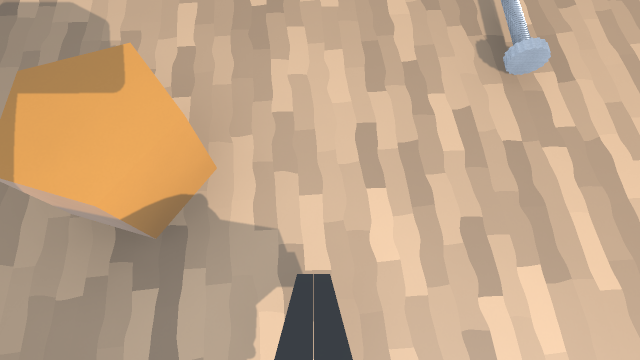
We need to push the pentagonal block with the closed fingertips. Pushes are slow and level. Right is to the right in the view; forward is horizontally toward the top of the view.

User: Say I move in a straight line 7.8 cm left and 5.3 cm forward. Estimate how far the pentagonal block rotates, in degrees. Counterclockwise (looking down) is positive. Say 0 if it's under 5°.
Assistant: 0

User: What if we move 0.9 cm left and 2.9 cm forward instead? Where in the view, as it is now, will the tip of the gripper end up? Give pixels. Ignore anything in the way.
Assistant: (288, 204)

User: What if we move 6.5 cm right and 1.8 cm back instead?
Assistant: (519, 347)

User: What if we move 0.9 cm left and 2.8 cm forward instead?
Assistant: (289, 206)

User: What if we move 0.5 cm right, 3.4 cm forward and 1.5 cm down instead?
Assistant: (325, 205)

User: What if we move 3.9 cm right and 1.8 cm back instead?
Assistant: (436, 349)
